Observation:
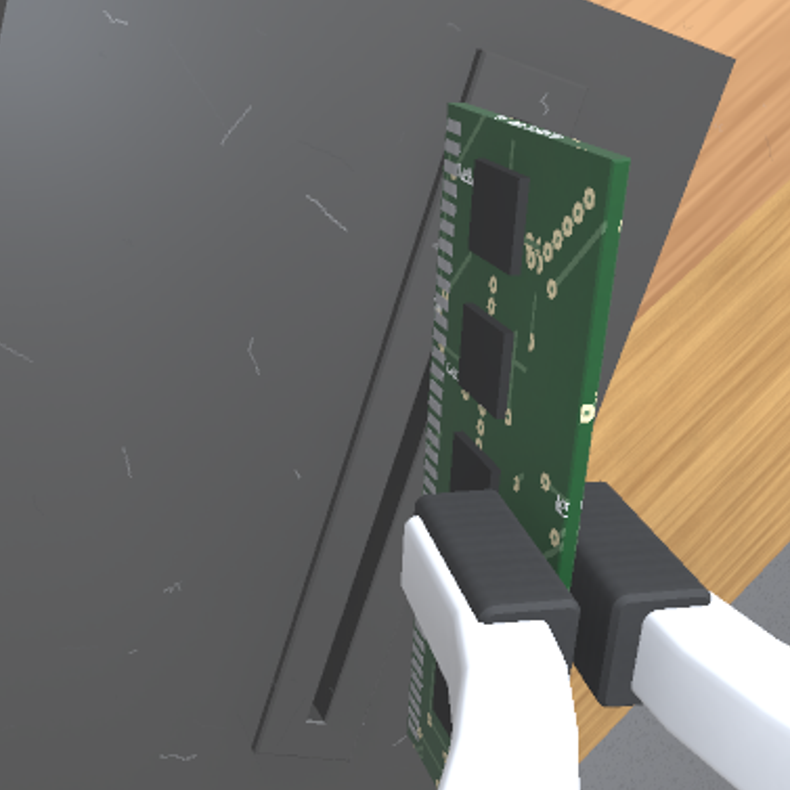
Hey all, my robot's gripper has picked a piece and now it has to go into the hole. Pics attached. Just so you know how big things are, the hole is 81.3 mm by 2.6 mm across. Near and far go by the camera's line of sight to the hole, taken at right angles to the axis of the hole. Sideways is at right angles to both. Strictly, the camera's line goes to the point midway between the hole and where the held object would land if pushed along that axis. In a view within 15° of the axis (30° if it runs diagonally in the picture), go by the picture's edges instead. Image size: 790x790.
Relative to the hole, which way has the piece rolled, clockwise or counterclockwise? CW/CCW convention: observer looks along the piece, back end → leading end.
counterclockwise
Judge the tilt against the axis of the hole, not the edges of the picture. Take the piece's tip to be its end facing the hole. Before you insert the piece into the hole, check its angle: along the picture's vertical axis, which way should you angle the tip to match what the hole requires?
Down
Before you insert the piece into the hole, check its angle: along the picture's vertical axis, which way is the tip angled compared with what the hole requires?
Up
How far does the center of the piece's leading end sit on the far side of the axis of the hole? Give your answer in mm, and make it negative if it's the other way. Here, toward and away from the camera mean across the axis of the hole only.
-3
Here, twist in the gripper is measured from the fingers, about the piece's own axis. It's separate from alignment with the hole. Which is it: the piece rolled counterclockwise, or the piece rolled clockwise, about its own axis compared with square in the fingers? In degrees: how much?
0°
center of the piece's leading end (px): (430, 462)
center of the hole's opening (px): (409, 447)
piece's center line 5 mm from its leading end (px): (446, 480)
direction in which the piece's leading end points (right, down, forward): [-0.21, -0.44, 0.87]
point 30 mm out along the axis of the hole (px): (530, 542)
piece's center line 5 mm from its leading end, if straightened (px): (449, 477)
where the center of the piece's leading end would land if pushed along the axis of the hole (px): (395, 434)
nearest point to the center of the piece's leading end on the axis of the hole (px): (445, 475)
